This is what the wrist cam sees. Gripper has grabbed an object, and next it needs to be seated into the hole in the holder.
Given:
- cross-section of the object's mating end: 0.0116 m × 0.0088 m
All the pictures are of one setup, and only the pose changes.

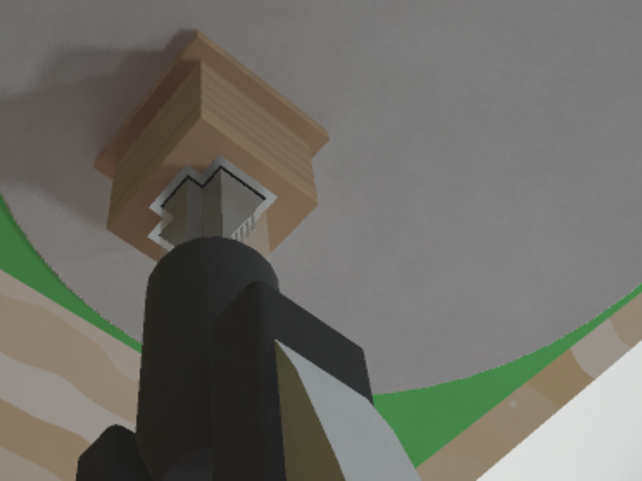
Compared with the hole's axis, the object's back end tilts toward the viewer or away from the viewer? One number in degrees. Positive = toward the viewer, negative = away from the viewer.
0.0
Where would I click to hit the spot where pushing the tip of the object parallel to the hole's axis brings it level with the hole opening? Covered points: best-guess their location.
(211, 216)
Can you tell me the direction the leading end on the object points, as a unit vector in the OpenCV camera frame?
[-0.01, -0.65, 0.76]
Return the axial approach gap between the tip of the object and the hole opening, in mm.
0.3

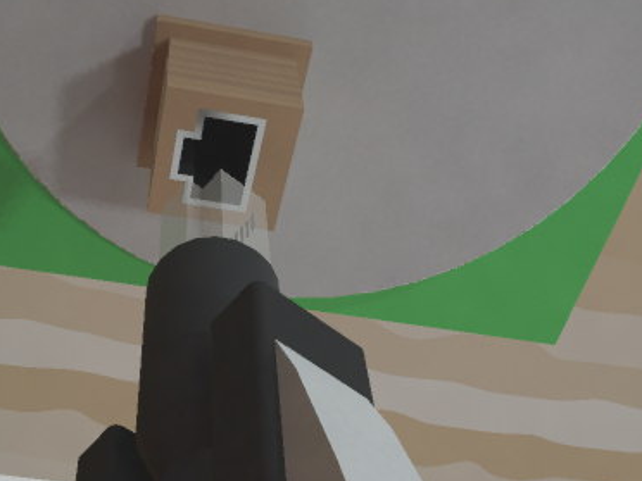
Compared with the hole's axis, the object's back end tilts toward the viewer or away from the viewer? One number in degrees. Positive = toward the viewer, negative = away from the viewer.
0.0
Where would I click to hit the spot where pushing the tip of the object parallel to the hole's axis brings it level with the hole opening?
(211, 151)
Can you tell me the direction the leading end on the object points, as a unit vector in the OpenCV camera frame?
[-0.01, -0.65, 0.76]
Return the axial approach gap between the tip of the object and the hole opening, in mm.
16.9

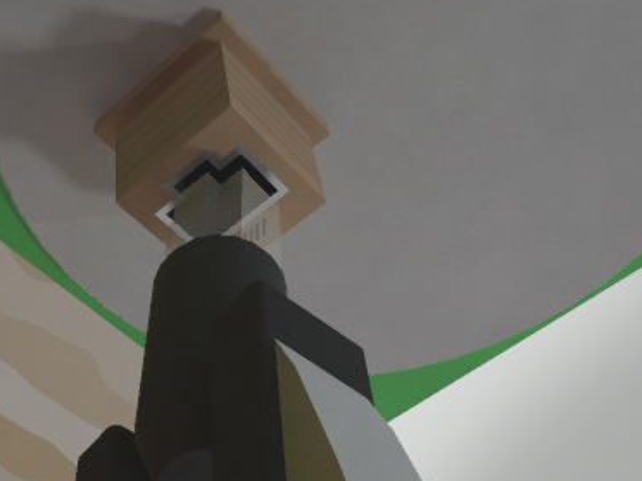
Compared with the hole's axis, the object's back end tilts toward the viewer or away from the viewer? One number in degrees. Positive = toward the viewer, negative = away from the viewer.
3.7
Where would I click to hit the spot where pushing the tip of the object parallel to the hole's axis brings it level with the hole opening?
(221, 202)
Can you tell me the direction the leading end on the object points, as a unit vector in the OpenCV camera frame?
[0.03, -0.66, 0.75]
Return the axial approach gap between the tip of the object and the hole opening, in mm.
2.6

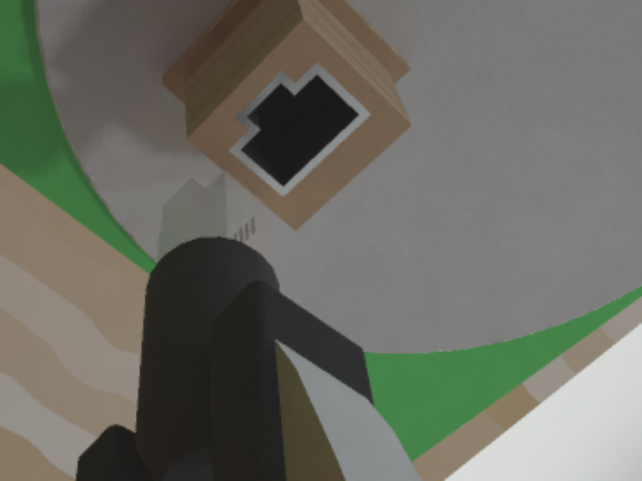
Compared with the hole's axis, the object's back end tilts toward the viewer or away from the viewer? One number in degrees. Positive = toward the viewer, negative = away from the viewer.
-1.0
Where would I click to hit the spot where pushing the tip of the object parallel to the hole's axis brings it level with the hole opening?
(211, 216)
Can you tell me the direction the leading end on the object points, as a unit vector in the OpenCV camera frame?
[-0.01, -0.65, 0.76]
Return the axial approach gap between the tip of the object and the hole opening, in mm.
0.4

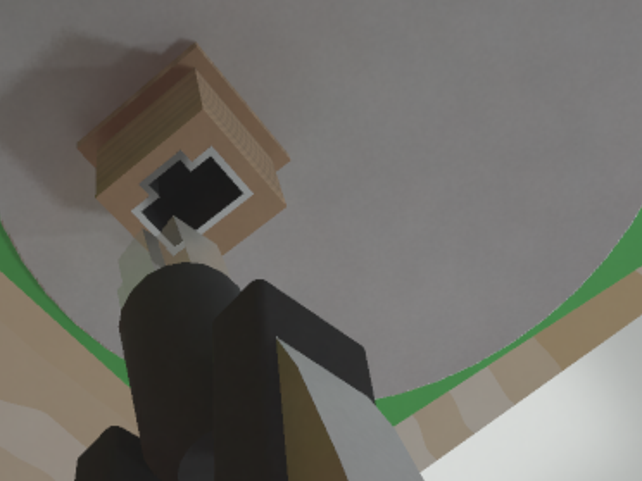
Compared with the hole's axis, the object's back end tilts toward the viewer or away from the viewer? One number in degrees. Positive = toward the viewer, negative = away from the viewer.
5.0
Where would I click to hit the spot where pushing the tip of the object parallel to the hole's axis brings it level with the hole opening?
(161, 215)
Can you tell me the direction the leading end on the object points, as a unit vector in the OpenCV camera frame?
[-0.17, -0.50, 0.85]
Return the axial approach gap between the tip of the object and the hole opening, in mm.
14.1

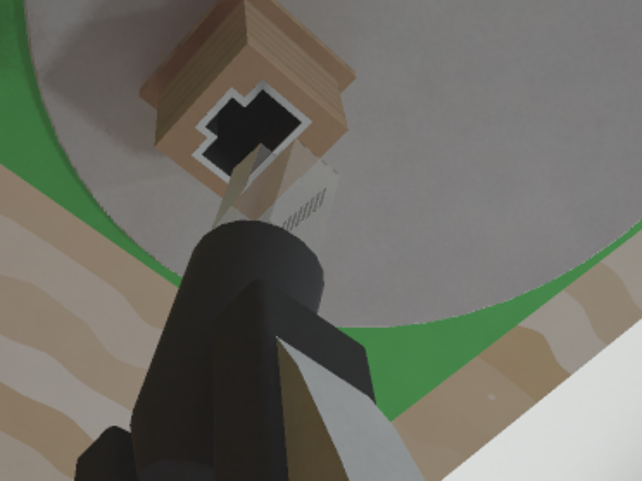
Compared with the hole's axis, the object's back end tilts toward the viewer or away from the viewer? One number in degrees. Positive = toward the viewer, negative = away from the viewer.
-6.6
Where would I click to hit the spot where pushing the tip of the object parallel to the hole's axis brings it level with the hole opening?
(275, 111)
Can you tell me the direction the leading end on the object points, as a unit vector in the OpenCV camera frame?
[0.23, -0.73, 0.64]
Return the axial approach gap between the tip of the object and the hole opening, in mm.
19.0

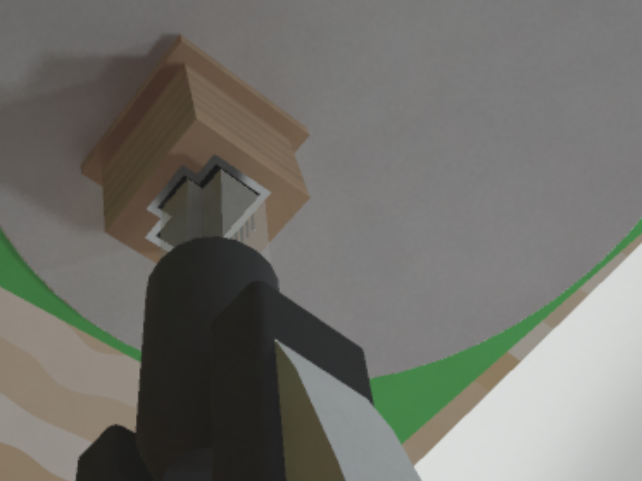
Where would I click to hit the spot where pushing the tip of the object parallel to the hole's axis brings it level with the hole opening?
(208, 203)
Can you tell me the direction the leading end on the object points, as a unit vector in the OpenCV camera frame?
[-0.01, -0.65, 0.76]
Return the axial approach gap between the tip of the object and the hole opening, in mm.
3.5

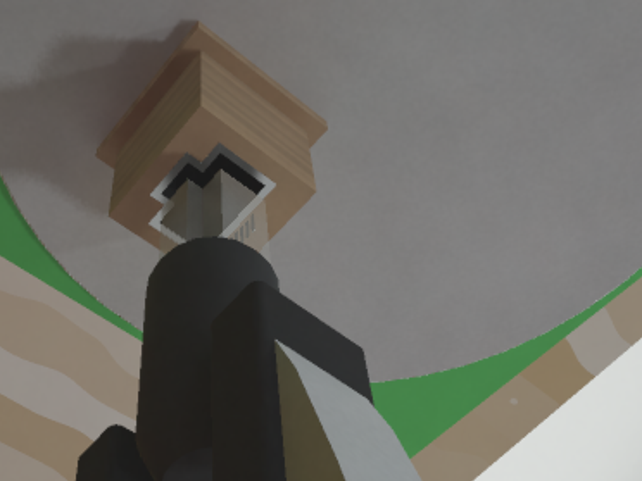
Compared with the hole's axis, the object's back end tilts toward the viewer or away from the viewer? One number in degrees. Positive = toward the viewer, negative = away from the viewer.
0.0
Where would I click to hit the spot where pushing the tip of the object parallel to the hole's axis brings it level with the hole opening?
(211, 204)
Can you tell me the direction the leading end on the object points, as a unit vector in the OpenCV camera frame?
[-0.01, -0.65, 0.76]
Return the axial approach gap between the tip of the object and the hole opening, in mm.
3.3
